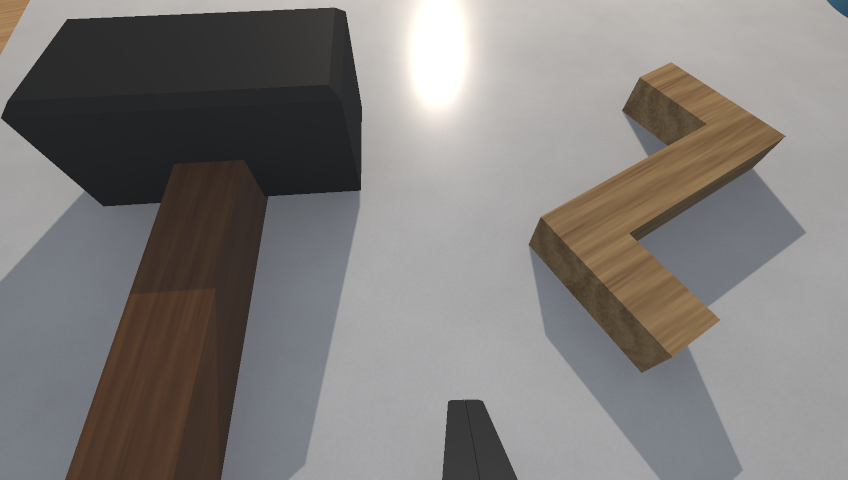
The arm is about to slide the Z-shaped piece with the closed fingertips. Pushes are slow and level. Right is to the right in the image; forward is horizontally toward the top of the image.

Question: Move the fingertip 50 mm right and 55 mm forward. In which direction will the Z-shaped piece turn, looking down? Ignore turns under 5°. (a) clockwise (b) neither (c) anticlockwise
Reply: b

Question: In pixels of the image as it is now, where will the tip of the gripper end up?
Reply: (612, 226)
